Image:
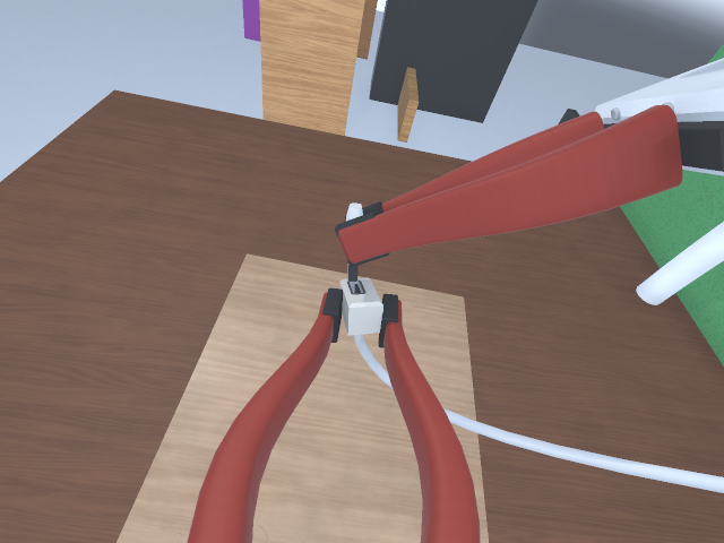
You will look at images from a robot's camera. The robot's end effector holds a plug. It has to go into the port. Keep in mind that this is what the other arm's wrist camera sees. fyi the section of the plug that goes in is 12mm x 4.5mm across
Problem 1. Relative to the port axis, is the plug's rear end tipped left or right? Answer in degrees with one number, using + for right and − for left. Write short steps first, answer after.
Leading end at (352, 275)
30 mm back along its center line: (355, 215)
If it were straight, that would be at (354, 215)
The difference has a component of 0.9 px right
At about 2.2 px/mm, that's 0.9 / 2.2 = 0.4 mm
Its rear end leans asin(0.4 / 30) = 1° that way, so its leading end points left
So: 1

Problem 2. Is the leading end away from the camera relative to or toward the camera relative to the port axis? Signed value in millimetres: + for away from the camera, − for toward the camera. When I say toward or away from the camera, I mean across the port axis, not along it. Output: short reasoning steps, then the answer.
Leading end at (352, 275), port at (356, 287)
Gap along the axis ≈ 4.0 mm
Pushed straight in, it lands at (352, 282)
Its miss has a component of 4.1 px away from the camera
Scale that way ≈ 0.93 px/mm
Offset = 4.1 / 0.93 = 4.4 mm
So: 4.4

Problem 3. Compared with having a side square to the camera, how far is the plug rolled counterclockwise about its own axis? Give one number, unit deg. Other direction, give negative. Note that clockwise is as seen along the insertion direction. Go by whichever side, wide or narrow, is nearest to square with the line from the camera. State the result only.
2

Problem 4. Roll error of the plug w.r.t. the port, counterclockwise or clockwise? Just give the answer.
Clockwise

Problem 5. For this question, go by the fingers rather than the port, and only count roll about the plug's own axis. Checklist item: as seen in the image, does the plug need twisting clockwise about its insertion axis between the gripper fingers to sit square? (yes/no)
Yes

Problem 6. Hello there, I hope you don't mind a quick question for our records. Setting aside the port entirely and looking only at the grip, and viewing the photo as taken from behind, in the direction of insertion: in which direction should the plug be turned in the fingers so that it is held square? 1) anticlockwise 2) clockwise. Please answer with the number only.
2

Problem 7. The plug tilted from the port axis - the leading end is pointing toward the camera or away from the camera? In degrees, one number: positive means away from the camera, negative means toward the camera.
-1

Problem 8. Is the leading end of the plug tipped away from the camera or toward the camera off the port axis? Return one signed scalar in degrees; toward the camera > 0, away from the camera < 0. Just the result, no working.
1

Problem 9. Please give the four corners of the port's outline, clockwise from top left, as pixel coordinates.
(349, 281), (358, 281), (363, 292), (353, 293)

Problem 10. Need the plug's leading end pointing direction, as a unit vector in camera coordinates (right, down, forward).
[-0.05, 0.91, 0.40]
